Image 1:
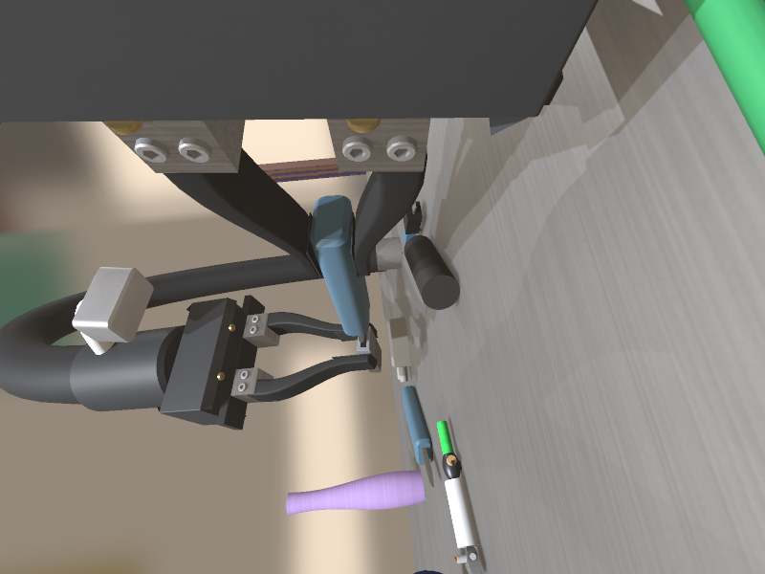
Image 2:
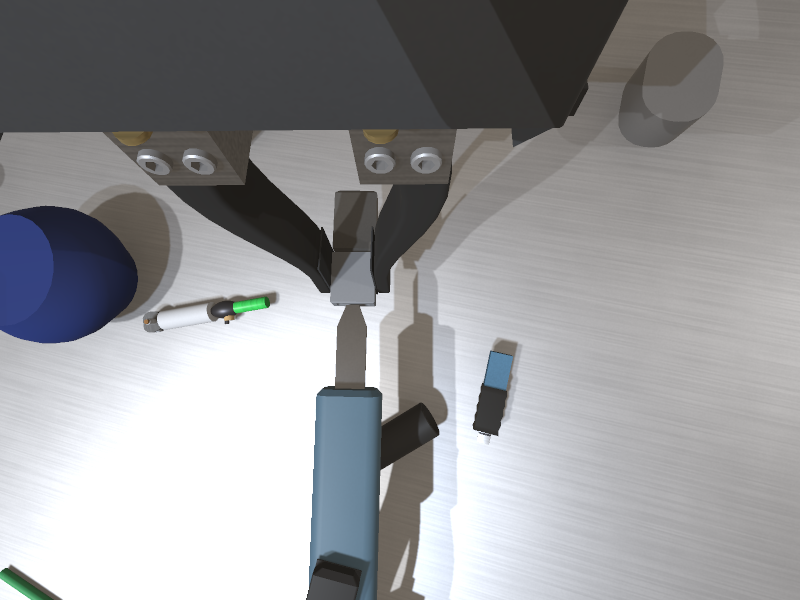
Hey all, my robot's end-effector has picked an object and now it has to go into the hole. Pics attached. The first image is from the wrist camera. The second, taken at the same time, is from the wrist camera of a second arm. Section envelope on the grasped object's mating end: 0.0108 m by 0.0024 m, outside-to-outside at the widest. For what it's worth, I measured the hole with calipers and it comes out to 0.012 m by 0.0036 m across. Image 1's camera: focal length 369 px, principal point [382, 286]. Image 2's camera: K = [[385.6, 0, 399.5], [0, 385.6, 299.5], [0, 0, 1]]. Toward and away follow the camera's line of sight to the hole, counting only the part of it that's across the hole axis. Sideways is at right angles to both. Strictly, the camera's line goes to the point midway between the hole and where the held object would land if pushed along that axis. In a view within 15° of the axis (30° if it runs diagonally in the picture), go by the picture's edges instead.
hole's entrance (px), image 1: [363, 338]
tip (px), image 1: [363, 338]
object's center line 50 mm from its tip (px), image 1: [352, 300]
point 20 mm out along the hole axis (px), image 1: [356, 324]
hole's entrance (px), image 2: [353, 304]
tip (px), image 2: [352, 305]
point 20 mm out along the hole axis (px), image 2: [351, 359]
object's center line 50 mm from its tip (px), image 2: [348, 443]
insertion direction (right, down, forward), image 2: [0.01, -0.98, 0.19]
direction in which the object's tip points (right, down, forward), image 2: [0.02, -1.00, 0.09]
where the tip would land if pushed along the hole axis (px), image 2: [352, 304]
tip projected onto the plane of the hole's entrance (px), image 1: [363, 338]
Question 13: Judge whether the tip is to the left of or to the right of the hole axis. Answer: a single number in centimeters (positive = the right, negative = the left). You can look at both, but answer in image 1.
-0.04
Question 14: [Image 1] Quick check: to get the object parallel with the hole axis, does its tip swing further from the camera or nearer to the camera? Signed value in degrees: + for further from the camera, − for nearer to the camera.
-3
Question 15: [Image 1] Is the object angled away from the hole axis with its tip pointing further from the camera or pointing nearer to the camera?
further
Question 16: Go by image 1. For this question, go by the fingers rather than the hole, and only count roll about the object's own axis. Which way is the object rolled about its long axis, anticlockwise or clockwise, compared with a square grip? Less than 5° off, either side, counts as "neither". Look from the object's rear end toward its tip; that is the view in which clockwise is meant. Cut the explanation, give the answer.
neither
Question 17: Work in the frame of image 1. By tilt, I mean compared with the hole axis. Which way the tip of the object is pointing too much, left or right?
It points too much to the left.
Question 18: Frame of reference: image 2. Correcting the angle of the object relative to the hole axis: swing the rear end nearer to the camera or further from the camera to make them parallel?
nearer
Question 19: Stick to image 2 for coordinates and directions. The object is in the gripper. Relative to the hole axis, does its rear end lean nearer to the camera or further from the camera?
further
